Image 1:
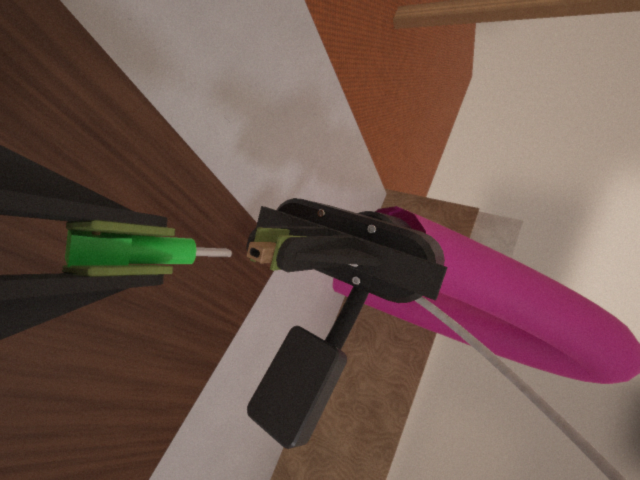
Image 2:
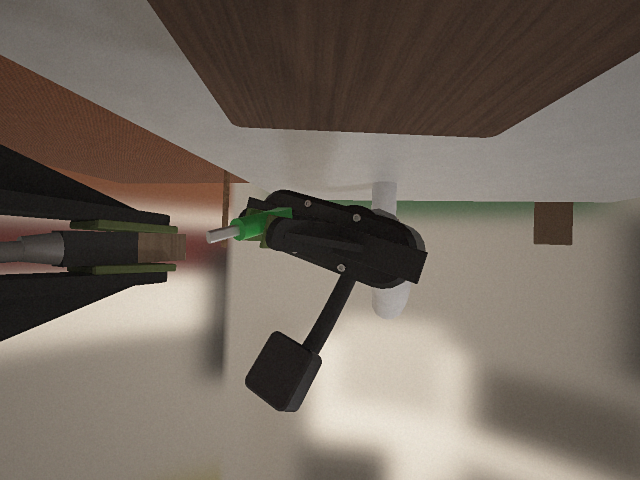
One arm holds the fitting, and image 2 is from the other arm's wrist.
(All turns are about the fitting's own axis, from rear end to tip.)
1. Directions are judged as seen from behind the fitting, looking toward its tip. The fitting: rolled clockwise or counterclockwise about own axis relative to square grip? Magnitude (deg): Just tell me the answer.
14 degrees clockwise

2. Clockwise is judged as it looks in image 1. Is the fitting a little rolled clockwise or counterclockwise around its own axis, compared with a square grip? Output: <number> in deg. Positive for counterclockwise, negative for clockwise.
-14

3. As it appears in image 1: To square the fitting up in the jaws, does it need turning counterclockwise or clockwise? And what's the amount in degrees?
14 degrees counterclockwise
